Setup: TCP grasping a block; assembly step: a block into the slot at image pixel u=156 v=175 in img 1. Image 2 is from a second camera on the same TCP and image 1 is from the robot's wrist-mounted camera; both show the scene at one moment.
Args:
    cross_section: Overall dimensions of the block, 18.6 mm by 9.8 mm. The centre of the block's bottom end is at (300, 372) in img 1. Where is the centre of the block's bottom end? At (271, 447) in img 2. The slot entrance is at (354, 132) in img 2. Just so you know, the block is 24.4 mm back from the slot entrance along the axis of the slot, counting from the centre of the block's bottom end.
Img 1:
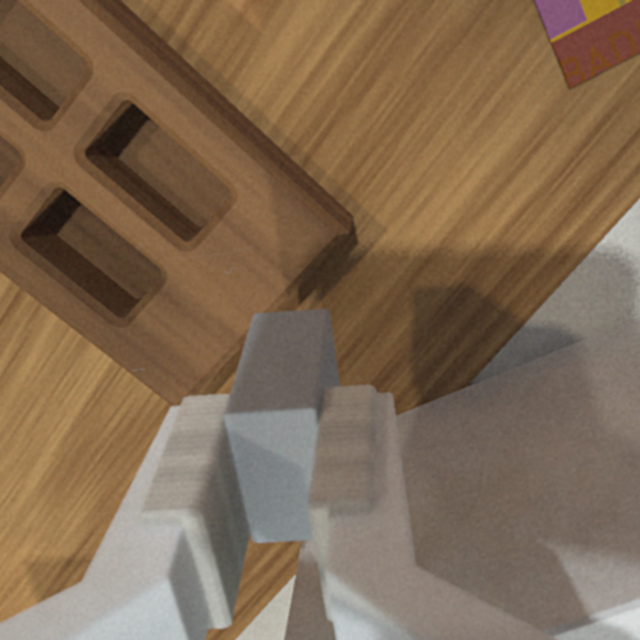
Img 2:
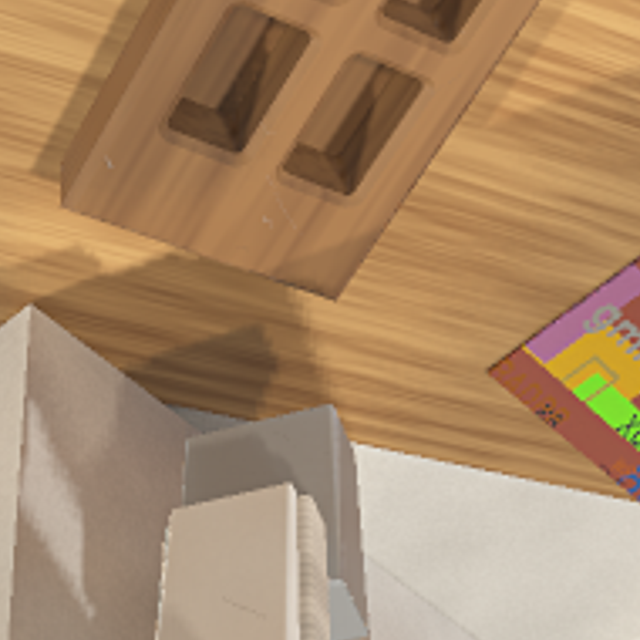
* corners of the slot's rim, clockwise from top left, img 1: (123, 97), (232, 194), (186, 247), (78, 155)
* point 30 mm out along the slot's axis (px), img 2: (411, 288)
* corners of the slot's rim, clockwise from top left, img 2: (356, 56), (429, 87), (352, 203), (281, 176)
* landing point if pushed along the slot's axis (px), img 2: (246, 306)
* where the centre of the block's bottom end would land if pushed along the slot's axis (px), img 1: (317, 309)

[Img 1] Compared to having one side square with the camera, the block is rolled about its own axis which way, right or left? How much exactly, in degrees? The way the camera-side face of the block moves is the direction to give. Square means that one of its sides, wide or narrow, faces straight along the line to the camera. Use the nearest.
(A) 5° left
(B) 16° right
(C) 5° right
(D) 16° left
D

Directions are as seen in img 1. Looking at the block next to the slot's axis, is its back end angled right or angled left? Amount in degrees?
0°

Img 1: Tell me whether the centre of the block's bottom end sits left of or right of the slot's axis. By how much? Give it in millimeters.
right, 23.3 mm

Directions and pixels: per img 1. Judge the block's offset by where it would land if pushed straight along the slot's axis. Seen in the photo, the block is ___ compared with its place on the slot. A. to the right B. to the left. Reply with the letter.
A

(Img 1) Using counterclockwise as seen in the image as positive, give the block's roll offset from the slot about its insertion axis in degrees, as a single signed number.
-42

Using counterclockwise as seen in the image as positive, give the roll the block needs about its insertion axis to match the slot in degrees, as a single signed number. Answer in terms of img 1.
42

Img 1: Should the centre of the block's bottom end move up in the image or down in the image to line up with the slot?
up

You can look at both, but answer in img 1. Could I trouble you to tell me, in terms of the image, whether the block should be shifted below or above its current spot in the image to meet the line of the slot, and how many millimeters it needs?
Above, 21.0 mm

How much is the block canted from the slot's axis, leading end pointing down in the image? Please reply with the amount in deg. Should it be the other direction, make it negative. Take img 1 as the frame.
-8

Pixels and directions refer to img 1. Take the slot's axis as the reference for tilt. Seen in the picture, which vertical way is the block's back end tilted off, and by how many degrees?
Down, 8°

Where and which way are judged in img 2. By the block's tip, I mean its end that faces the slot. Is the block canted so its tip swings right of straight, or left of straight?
Right
